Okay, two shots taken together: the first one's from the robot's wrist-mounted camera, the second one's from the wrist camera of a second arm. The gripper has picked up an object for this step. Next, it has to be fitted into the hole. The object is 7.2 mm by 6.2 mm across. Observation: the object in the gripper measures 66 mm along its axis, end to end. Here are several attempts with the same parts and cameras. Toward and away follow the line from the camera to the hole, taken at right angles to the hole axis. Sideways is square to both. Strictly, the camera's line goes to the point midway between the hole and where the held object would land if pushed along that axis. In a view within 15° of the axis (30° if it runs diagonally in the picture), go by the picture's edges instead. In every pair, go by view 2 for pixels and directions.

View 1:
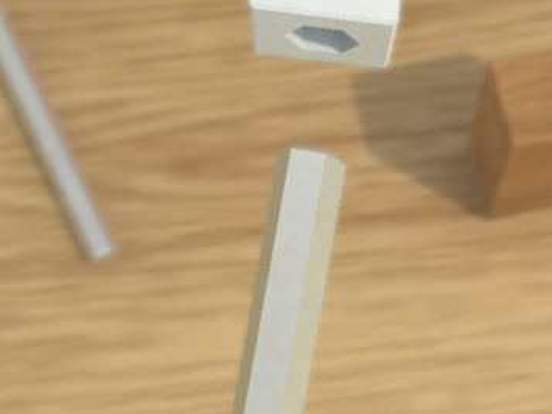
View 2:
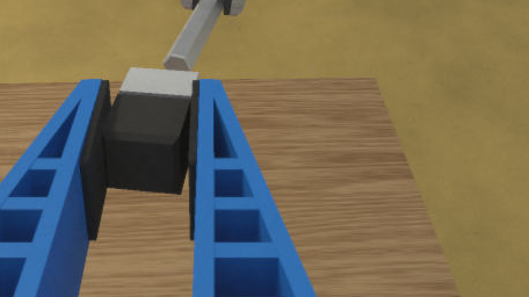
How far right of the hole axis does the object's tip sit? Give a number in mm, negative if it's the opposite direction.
0.0
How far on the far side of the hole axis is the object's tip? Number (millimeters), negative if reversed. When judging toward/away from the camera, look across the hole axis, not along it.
-0.1
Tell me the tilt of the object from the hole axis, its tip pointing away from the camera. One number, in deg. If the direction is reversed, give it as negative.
2
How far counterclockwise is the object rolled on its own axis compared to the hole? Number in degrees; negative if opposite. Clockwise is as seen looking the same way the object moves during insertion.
7
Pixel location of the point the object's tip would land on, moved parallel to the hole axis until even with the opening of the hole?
(166, 95)
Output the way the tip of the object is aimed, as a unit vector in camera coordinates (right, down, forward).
[-0.23, 0.46, -0.86]
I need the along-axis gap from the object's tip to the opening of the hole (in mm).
12.1 mm

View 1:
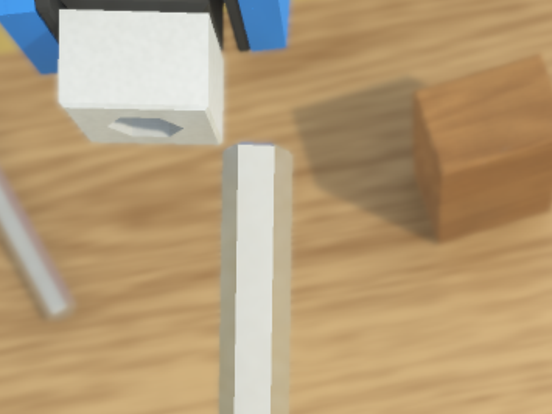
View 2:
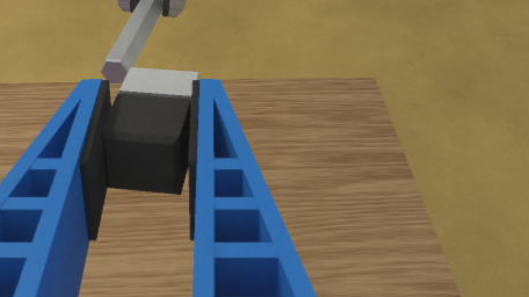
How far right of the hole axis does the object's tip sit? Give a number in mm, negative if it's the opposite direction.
-12.1
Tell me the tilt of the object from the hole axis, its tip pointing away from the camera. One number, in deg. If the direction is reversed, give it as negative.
0
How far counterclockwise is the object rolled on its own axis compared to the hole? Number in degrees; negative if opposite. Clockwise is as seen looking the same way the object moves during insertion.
-2
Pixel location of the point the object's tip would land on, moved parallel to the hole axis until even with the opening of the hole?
(111, 79)
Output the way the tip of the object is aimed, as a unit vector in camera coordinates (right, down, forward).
[-0.15, 0.46, -0.87]
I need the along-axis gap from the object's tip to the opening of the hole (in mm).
2.9 mm

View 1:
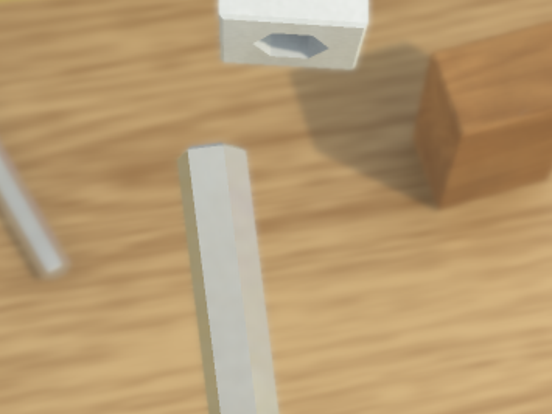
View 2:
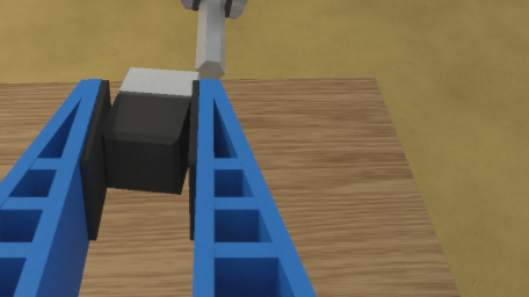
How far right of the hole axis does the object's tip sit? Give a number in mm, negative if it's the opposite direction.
7.8
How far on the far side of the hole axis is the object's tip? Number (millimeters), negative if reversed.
-2.3
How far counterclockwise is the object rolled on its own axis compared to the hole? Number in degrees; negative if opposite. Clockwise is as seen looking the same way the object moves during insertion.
10
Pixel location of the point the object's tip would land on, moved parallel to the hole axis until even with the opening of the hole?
(203, 98)
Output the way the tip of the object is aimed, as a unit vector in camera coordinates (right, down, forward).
[-0.01, 0.48, -0.88]
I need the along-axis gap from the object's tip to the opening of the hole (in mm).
11.2 mm

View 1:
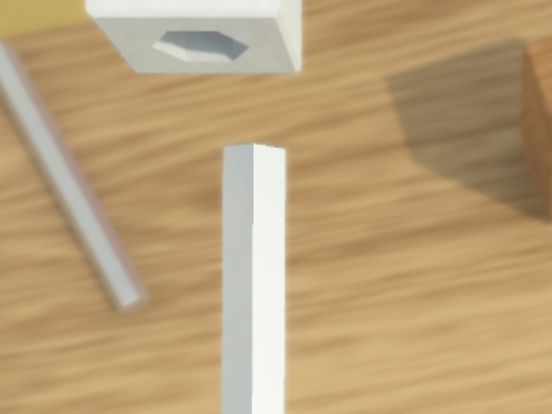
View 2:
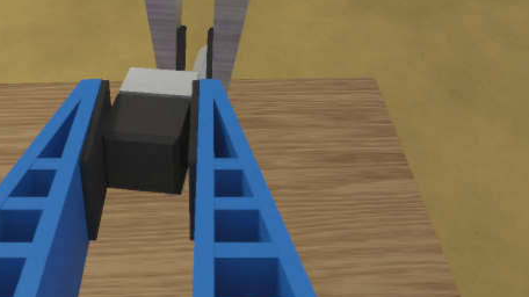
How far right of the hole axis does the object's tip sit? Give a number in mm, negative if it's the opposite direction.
7.1
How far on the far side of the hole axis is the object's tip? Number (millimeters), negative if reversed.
25.1
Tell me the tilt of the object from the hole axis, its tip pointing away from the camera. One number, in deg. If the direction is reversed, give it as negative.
-1
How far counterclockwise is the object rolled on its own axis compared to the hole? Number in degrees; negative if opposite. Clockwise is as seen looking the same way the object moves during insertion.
23
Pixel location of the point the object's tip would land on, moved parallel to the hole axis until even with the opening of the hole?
(168, 189)
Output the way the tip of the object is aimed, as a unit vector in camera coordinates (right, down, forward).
[-0.14, 0.46, -0.88]
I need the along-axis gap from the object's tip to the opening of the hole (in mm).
1.2 mm

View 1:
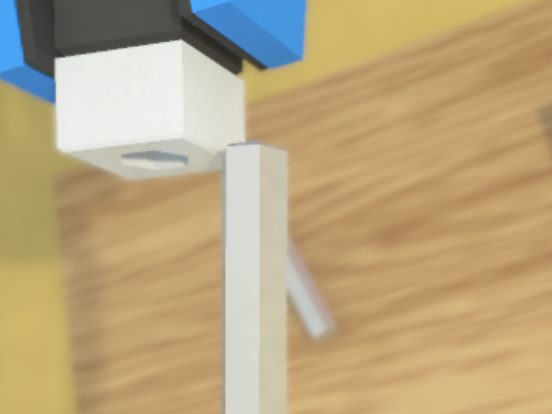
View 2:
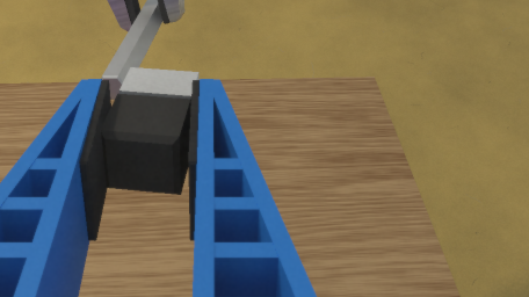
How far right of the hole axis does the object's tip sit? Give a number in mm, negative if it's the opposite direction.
-11.2
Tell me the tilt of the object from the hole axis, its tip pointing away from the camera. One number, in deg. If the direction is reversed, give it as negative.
1
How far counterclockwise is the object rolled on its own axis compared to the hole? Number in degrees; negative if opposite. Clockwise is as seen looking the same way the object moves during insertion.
-5
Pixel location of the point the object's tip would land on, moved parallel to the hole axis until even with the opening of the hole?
(111, 89)
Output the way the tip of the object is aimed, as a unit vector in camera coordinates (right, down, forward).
[-0.16, 0.47, -0.87]
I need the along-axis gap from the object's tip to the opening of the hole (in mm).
0.2 mm
